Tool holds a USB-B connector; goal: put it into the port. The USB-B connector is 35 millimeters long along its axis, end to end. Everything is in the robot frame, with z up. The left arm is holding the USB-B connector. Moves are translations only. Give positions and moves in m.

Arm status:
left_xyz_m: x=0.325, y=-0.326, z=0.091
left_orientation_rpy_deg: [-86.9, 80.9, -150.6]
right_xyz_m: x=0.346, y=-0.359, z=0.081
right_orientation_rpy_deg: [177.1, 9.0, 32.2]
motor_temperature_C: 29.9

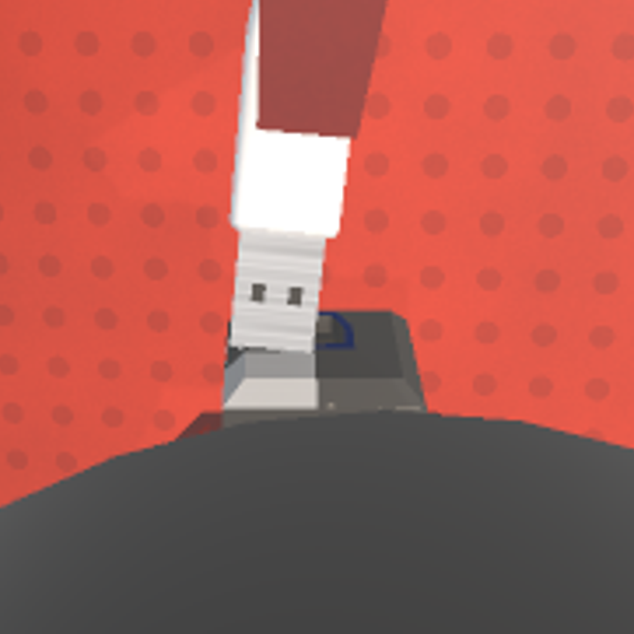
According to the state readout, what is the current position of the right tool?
x=0.346, y=-0.359, z=0.081
